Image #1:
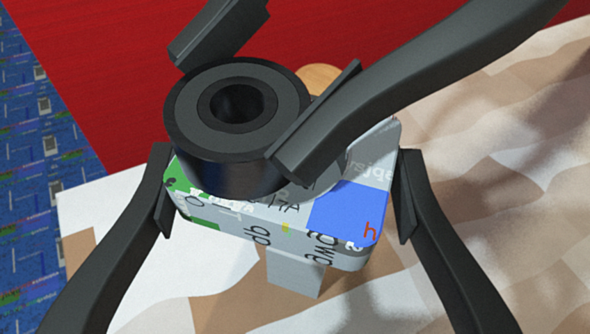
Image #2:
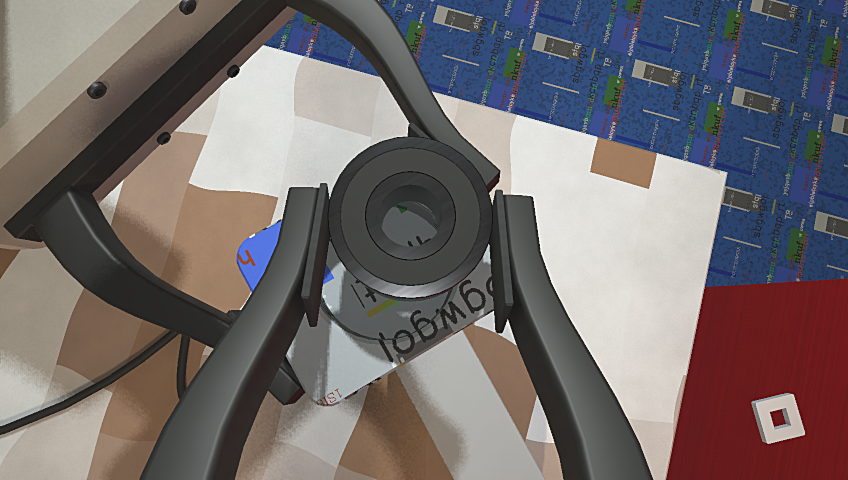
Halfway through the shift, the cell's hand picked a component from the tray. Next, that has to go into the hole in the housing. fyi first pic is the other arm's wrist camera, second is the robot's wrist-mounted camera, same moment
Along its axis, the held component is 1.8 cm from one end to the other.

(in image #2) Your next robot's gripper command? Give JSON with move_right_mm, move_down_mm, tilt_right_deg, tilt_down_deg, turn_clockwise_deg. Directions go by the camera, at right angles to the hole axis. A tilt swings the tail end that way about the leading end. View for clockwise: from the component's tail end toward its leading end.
{"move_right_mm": -7.7, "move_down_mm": 10.1, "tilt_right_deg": 0, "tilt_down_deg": 0, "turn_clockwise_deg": 0}
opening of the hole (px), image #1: [283, 146]
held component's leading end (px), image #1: [243, 144]
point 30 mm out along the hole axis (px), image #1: [283, 74]
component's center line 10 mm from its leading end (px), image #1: [240, 123]
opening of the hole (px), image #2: [382, 265]
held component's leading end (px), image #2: [409, 228]
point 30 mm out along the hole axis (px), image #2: [376, 250]
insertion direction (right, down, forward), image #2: [-0.02, 0.16, 0.99]
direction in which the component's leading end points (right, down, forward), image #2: [-0.02, 0.16, 0.99]
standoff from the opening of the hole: 2.4 mm
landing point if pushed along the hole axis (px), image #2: [409, 229]
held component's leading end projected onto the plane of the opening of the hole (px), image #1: [244, 149]
